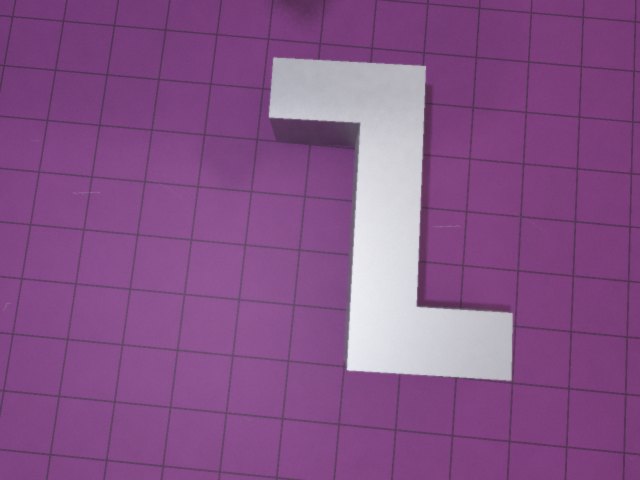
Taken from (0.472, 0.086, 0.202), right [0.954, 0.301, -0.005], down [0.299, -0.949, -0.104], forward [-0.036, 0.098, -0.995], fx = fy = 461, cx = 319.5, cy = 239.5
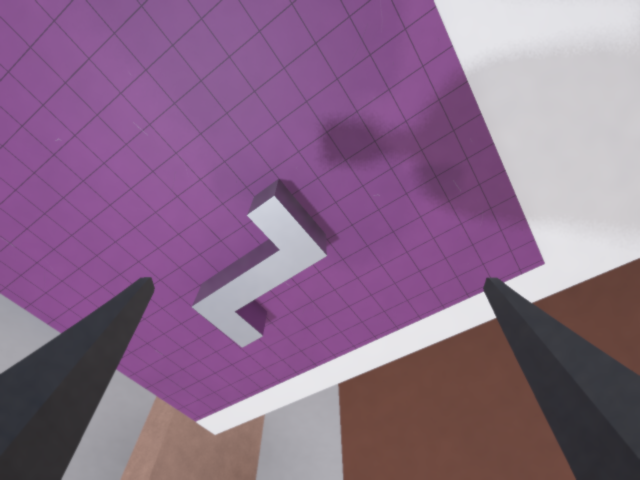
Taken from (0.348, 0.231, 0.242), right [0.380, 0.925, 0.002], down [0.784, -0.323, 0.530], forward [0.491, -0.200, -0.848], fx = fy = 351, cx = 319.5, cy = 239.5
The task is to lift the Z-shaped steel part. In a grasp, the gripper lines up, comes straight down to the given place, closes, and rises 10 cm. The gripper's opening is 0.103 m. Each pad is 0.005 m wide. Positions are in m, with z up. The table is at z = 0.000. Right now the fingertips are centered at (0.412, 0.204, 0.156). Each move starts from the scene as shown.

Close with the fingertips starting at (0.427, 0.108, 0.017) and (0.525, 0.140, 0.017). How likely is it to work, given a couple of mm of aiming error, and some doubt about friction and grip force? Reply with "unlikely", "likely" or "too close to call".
likely

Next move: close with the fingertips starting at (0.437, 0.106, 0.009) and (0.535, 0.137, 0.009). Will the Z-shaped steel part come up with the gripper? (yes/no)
yes

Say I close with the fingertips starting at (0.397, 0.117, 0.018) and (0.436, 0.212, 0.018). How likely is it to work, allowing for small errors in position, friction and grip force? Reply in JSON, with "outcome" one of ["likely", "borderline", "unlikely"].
{"outcome": "unlikely"}

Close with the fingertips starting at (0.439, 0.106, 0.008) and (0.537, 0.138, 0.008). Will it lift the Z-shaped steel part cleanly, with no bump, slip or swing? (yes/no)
yes

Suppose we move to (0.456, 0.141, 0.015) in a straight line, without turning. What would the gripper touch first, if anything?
Nothing

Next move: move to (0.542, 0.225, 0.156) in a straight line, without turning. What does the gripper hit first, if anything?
Nothing

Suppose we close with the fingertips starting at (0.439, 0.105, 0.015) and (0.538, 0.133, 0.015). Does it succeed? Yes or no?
Yes

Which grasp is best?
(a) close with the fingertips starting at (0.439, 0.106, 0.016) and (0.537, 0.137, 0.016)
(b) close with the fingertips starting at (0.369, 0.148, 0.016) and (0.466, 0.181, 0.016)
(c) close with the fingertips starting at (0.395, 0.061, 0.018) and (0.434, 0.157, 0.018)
(a)

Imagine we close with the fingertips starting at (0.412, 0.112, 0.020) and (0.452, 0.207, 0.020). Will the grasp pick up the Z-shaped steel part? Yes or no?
No

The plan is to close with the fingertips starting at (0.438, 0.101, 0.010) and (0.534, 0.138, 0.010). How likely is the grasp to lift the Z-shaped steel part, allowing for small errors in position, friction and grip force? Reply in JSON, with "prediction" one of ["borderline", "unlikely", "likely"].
{"prediction": "likely"}
